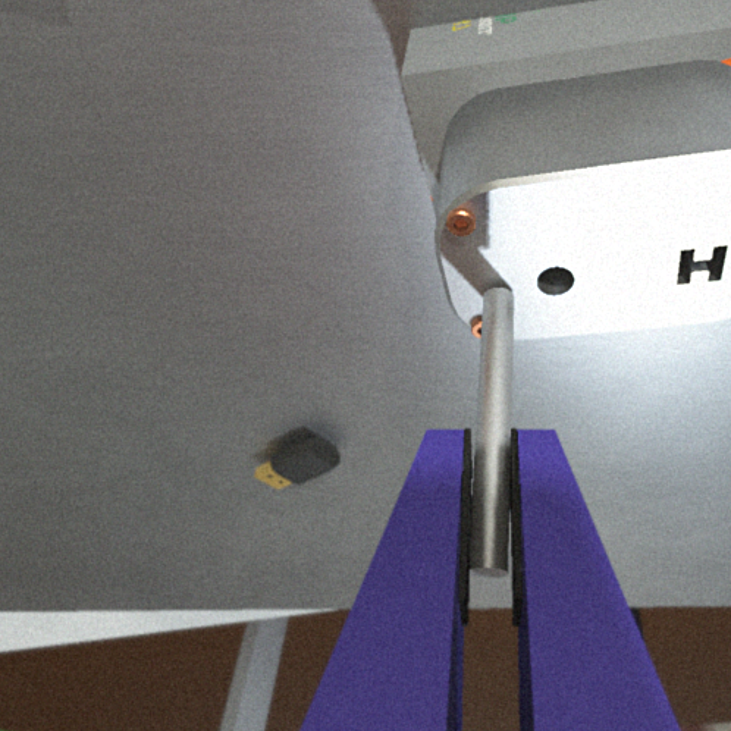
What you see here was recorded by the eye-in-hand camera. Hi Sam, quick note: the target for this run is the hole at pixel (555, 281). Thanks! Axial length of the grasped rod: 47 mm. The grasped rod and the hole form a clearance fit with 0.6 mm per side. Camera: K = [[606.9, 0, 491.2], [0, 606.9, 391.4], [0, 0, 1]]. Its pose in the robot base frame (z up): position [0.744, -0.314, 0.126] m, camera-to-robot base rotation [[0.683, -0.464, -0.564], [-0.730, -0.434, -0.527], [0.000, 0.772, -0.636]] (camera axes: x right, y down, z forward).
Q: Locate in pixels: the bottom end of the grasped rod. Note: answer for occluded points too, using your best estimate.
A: [498, 297]
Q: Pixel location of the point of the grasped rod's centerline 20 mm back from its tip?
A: [494, 397]
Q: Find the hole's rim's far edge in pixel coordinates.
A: [555, 296]
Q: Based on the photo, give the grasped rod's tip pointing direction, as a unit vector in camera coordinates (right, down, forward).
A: [0.04, -0.86, 0.50]
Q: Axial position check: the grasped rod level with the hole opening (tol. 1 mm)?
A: Yes
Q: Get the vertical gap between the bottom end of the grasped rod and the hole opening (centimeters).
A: 0.06
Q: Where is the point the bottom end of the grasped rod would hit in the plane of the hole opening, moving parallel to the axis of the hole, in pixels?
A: [498, 295]
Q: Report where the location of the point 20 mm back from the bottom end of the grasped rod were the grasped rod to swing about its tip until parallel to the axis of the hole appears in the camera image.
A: [499, 386]
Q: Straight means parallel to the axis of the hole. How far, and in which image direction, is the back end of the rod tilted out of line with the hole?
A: 2.9° to the left
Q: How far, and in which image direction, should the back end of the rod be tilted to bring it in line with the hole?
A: 2.9° to the right
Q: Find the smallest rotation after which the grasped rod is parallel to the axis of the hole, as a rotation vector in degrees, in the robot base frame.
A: [-5, 8, 0]
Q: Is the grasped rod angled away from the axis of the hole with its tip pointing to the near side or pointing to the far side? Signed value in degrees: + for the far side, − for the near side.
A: -9.0
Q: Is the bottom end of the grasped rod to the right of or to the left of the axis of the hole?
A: Left
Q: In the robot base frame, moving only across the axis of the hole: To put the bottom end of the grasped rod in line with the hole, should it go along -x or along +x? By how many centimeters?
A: 0.89 cm +x
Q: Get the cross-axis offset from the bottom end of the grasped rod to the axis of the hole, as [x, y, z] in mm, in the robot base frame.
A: [8.9, -4.9, 0.0]
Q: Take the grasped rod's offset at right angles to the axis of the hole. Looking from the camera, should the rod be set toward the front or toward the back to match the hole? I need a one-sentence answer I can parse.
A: It should be set toward the front.
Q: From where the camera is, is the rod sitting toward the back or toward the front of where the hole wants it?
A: back
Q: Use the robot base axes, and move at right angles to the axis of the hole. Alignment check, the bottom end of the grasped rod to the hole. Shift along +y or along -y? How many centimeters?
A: 0.49 cm -y
